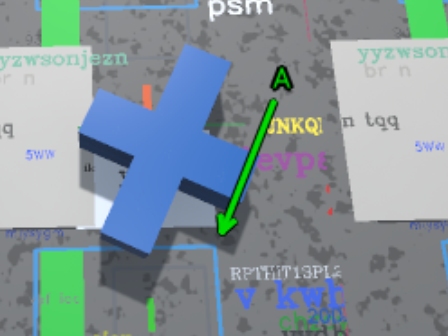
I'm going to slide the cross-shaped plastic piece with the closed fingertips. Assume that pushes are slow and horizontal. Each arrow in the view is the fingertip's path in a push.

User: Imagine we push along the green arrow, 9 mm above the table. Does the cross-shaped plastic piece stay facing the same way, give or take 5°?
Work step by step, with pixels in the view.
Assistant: The push goes from (273, 101) to (222, 232).
In the view, it goes mostly down.
The center of mass is at (164, 151).
The push's line passes right of the center of mass.
Pushing down, right of the center of mass, turns it clockwise.
Answer: No
